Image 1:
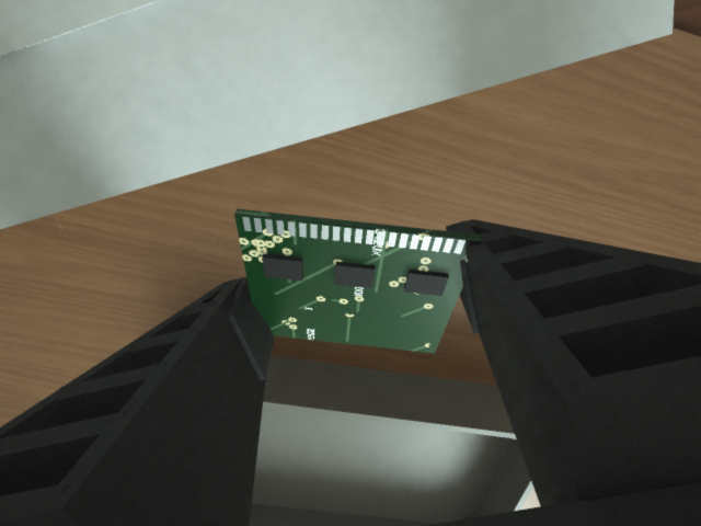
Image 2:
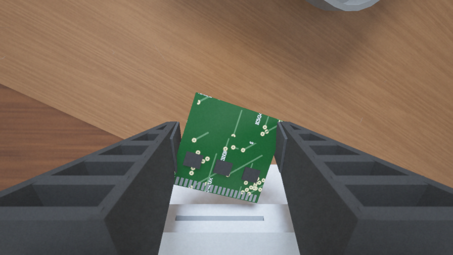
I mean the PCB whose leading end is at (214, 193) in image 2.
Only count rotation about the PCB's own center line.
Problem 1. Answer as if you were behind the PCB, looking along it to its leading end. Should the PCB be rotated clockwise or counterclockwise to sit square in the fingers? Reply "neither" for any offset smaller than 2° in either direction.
Clockwise
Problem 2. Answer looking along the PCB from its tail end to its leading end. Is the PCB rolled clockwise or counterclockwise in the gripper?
Counterclockwise
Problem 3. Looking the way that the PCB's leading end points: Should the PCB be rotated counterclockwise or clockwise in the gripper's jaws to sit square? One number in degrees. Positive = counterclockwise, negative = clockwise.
-11.6
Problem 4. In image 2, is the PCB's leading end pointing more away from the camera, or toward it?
Away
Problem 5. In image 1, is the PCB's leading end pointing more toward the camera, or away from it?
Toward
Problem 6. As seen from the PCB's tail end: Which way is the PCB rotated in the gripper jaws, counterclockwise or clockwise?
Counterclockwise
